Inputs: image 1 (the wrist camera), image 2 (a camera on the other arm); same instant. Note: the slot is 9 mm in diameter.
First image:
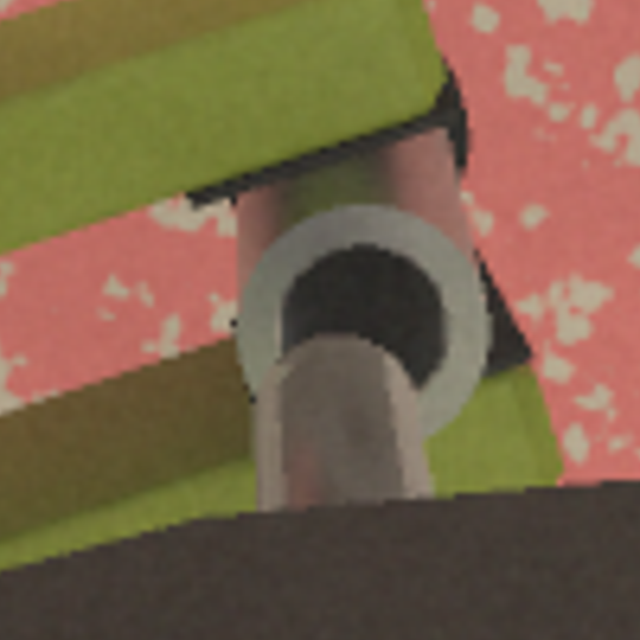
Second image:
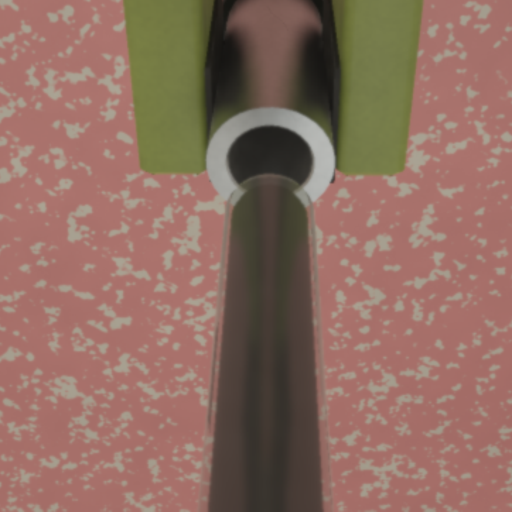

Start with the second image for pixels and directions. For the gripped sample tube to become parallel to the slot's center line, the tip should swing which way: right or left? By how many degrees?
1° right

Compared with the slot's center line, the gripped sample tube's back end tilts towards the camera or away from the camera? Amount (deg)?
1° away

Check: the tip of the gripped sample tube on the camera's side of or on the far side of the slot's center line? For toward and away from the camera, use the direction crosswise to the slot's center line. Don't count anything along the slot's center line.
Camera's side

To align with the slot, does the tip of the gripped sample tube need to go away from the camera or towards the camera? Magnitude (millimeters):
1.9 mm away

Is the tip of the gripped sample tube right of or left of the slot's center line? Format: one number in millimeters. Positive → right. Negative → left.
+0.1

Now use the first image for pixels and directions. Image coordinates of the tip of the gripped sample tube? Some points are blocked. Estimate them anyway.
(335, 410)

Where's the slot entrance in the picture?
(363, 331)

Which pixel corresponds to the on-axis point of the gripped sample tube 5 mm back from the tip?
(339, 446)

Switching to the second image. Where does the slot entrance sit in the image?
(270, 163)

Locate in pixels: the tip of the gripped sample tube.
(269, 207)

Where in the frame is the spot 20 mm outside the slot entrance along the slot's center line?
(266, 290)

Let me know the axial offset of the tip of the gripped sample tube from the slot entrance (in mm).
10.5

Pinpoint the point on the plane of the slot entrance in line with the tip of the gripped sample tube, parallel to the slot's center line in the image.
(271, 148)

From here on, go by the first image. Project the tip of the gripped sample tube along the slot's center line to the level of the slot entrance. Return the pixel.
(329, 339)

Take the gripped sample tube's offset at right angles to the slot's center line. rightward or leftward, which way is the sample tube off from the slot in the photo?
leftward

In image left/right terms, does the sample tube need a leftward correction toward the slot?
No
